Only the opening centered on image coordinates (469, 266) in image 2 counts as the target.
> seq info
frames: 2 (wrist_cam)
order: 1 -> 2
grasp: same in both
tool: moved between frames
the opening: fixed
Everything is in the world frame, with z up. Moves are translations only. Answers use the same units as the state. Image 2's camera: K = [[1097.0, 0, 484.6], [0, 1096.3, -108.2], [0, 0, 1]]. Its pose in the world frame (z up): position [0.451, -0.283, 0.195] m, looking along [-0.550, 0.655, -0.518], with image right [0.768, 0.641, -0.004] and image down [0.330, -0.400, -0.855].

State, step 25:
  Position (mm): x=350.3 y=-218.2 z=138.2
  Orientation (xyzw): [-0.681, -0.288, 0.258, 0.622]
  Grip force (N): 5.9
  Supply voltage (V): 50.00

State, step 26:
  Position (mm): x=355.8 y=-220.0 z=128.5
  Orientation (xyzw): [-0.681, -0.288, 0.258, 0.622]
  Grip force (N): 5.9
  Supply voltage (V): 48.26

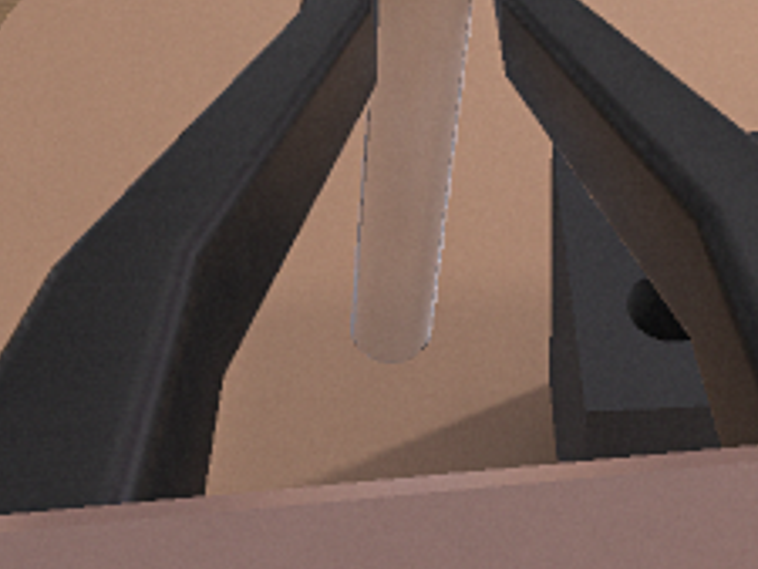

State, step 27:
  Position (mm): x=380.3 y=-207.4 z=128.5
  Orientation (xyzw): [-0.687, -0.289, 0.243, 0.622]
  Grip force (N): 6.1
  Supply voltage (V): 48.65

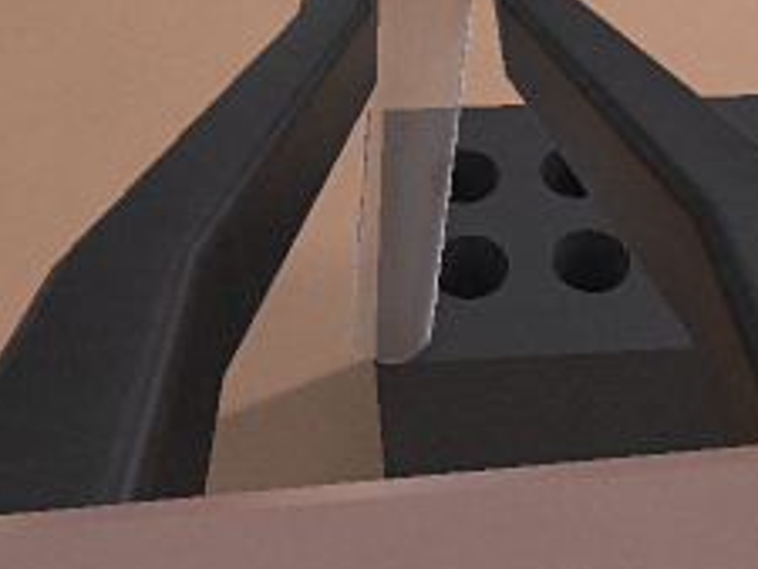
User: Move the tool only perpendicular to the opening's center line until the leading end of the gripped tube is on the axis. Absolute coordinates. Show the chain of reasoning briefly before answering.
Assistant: Now at x=380.3 y=-207.4 z=128.5
Move by x=-0.1 y=16.5 z=0.0
x: 380.3 - 0.1 = 380.2
y: -207.4 + 16.5 = -190.9
z: 128.5 + 0.0 = 128.5
=> x=380.2 y=-190.9 z=128.5

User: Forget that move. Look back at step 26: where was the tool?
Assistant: x=355.8 y=-220.0 z=128.5

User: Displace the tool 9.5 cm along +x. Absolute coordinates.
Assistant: x=475.3 y=-207.4 z=128.5
